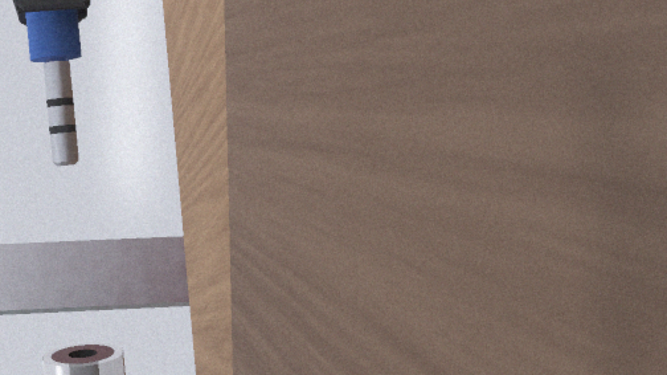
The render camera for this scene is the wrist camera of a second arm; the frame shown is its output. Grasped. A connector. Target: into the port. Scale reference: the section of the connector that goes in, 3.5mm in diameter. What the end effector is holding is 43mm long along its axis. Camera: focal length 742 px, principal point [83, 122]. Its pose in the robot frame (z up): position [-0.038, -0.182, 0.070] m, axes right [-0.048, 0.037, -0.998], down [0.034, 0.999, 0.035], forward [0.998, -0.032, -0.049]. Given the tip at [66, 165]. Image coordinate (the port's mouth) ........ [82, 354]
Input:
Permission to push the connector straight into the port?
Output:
Yes. It's lined up and straight, so push it straight in.

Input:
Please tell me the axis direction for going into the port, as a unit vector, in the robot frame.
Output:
[0.00, 1.00, -0.05]
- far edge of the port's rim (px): [82, 349]
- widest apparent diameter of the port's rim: 29 px
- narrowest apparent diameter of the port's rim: 8 px
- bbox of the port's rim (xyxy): [68, 349, 97, 358]
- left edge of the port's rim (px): [68, 355]
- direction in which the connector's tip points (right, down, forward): [0.10, 0.99, -0.03]
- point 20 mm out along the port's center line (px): [69, 199]
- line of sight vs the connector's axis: 88.6°
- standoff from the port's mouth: 24 mm
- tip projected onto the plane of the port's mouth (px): [82, 354]
